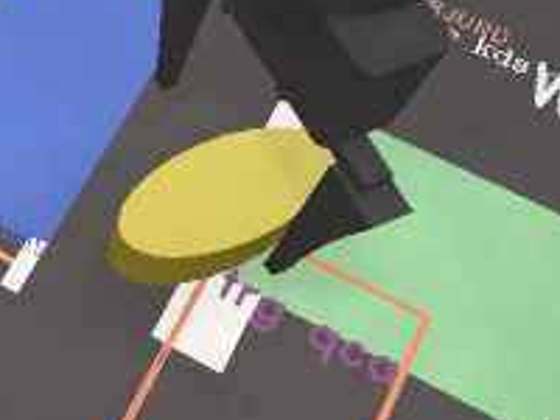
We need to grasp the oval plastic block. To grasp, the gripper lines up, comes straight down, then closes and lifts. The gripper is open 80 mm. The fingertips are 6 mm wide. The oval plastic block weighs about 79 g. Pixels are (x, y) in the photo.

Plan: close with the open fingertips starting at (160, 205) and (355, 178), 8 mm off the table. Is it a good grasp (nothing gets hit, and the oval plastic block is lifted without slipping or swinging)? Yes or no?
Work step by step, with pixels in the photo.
Way in: a finger hits the oval plastic block at (166, 175).
Answer: No
